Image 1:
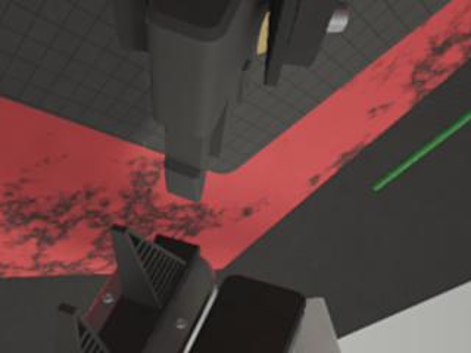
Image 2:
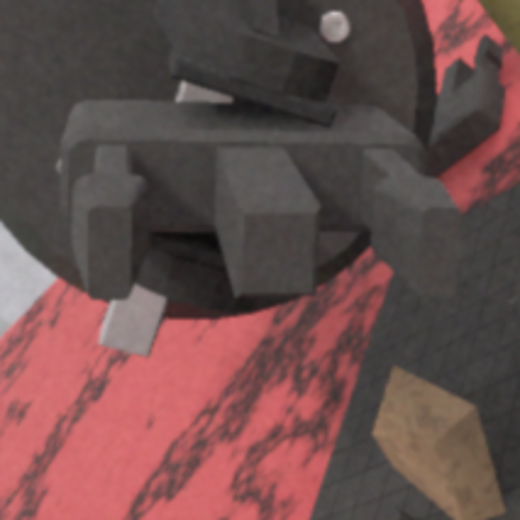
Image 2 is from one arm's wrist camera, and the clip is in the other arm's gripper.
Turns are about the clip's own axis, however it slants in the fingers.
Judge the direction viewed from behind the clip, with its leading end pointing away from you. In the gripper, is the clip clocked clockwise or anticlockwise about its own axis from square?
Clockwise
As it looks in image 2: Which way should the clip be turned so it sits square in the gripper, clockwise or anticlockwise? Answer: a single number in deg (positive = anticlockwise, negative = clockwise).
-17
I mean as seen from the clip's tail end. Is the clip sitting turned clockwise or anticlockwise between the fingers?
Clockwise
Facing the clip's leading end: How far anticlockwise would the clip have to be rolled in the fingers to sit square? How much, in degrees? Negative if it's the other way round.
-17
